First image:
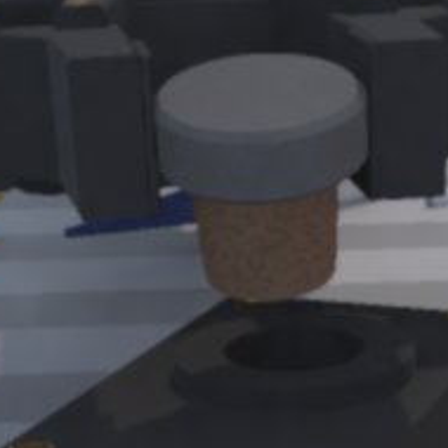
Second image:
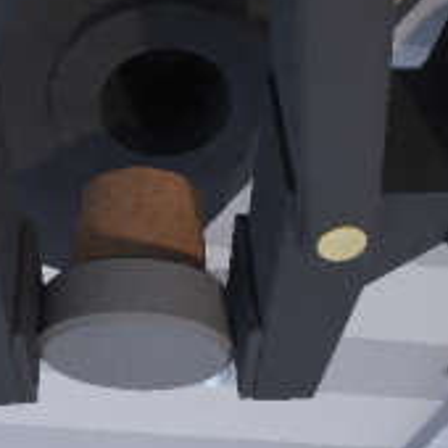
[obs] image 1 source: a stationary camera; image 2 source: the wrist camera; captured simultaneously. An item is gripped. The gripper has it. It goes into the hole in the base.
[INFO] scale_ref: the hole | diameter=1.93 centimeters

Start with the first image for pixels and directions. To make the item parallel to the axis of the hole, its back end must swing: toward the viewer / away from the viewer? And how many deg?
13 degrees away
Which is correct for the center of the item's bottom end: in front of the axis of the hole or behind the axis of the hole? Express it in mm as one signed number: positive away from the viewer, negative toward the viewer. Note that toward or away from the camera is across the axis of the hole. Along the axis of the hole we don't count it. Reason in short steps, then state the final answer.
The first image: leading end at (270, 268), hole at (294, 347)
The second image: leading end at (142, 201), hole at (165, 106)
Let g be the gap along the axis, d the offset away from the first image's camera, and s the offset to the right in the first image
s ≈ -2.7 mm
In the first image it looks 10.3 mm out along the axis: 0.95 g + 0.31 d = 10.3
In the second image it looks 12.7 mm out along the axis: 0.63 g - 0.76 d + 0.16 s = 12.7
Solving: g = 13.0 mm, d = -6.5 mm
So: -6.5
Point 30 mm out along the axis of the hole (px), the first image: (286, 124)
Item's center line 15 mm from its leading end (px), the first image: (262, 159)
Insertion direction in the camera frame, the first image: [0.03, 0.92, 0.39]
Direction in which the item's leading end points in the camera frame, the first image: [0.05, 0.80, 0.59]
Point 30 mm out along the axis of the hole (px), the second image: (174, 264)
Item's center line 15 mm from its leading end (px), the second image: (137, 298)
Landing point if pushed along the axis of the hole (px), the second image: (140, 139)
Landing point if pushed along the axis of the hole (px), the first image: (274, 364)
